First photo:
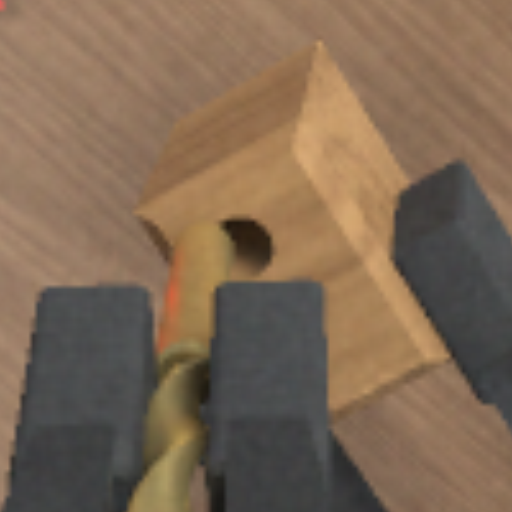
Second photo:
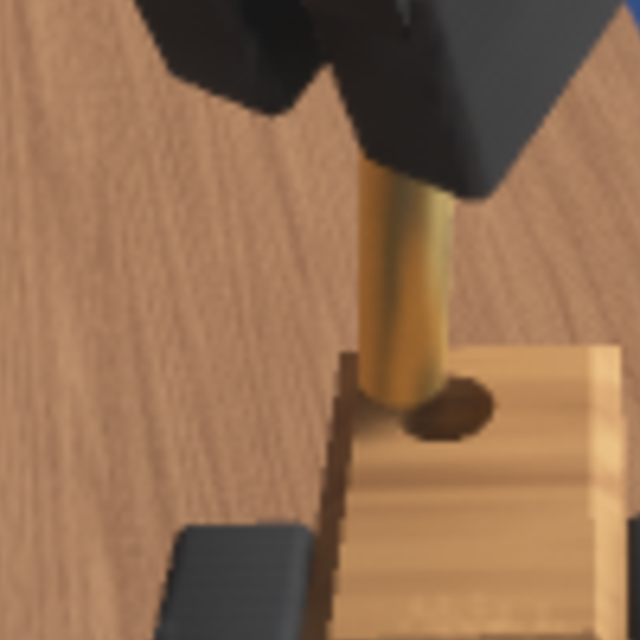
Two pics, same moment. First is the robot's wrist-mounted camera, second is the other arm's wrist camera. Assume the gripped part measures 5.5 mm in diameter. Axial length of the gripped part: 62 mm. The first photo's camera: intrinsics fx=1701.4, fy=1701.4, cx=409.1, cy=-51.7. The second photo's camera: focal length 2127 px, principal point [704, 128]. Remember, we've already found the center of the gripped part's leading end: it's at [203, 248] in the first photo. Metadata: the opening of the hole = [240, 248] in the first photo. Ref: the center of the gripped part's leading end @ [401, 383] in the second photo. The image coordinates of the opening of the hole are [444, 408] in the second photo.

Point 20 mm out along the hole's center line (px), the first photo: [212, 342]
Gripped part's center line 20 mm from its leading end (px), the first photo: [192, 335]
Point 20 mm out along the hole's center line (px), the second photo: [424, 146]
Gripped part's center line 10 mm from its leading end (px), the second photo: [404, 259]
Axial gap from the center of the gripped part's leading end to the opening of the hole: 0.5 mm
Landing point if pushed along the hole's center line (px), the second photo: [402, 389]
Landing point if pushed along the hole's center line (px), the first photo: [204, 246]

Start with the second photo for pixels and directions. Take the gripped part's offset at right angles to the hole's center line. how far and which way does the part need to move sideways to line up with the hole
2.5 mm right

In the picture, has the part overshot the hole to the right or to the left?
It has overshot to the left.

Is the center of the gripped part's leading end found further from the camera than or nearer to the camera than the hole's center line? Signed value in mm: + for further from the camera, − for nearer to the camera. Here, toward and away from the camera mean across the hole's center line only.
2.2

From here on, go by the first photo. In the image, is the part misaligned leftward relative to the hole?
Yes
